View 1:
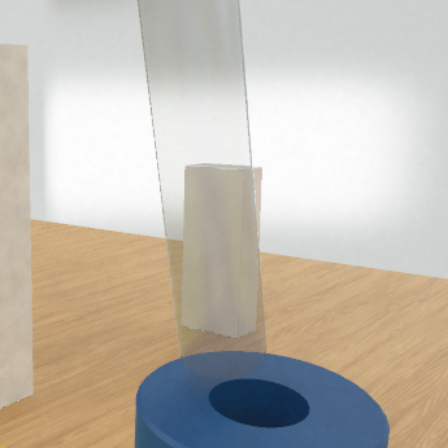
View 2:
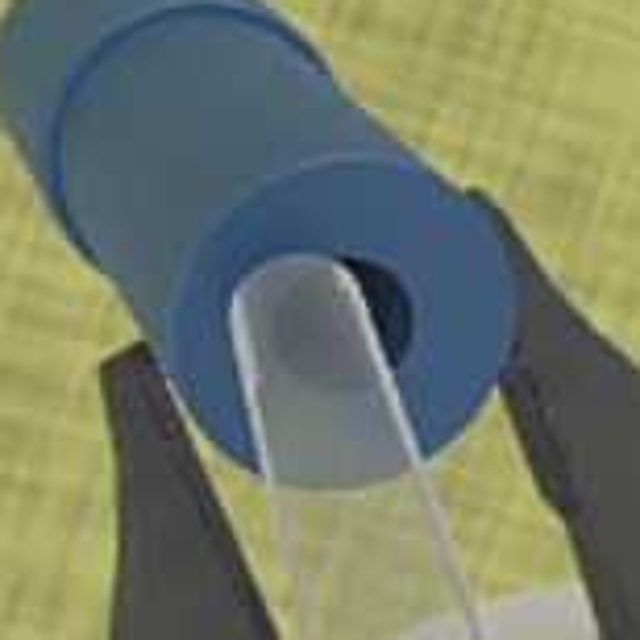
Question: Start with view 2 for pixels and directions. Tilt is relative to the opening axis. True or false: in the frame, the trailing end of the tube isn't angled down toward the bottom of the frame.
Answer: False

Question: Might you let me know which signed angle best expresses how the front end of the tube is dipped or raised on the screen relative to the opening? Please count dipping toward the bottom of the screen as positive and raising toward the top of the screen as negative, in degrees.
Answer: -5°

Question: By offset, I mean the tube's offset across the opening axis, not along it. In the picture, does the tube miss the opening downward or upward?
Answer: It misses upward in the picture.

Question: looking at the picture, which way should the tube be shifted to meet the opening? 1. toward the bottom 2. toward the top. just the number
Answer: 1

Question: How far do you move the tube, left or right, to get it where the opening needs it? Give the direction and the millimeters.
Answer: 3.9 mm right

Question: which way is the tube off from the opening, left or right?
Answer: left

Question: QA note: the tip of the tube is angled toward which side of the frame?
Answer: Right

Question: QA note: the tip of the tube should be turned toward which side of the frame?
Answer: Left

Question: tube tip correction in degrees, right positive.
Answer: -8
